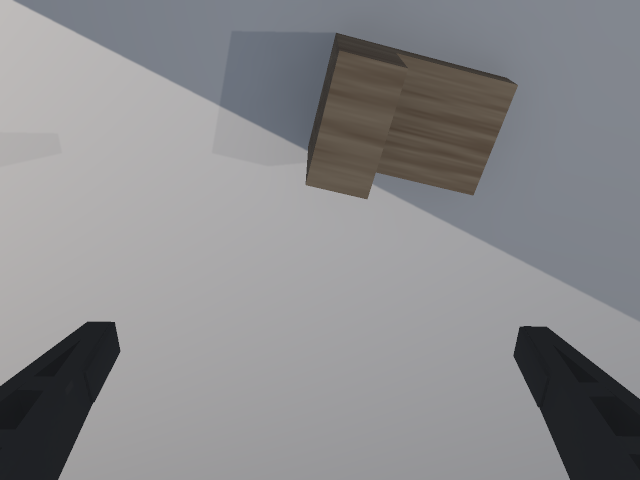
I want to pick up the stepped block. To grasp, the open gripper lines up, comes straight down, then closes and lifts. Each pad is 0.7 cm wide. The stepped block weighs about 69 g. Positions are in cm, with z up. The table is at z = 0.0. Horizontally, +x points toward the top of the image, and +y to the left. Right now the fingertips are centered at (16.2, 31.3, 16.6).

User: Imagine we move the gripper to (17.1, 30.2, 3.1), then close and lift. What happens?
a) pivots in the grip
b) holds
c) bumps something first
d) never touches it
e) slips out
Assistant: b

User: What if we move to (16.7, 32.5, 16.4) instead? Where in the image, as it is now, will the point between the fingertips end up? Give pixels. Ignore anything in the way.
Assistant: (260, 312)

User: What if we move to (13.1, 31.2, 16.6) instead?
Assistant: (322, 450)
